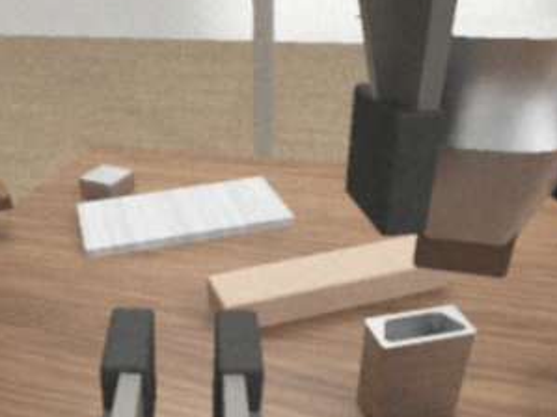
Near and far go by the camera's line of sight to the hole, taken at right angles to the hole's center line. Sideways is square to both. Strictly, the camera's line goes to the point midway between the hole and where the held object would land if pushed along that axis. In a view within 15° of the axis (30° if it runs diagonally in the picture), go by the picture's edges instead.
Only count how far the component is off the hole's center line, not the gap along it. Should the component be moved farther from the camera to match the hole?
Yes
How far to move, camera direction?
7.3 mm away from the camera.
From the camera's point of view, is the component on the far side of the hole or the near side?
The near side
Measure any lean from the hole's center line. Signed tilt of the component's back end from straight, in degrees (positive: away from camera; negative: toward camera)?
+3.2°
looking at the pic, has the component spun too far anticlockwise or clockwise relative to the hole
clockwise
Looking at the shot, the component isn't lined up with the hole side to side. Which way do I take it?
Left
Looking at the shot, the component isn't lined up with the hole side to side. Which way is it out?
Right
